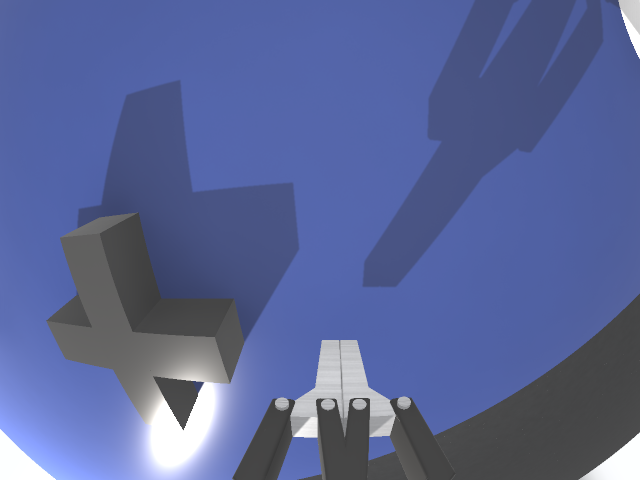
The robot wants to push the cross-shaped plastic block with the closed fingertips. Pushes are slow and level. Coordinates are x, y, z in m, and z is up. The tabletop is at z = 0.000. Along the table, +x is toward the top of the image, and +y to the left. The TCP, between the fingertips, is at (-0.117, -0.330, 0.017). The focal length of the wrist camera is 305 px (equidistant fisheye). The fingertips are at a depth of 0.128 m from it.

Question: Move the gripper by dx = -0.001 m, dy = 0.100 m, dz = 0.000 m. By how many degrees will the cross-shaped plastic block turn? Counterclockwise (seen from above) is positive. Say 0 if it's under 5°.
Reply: 0
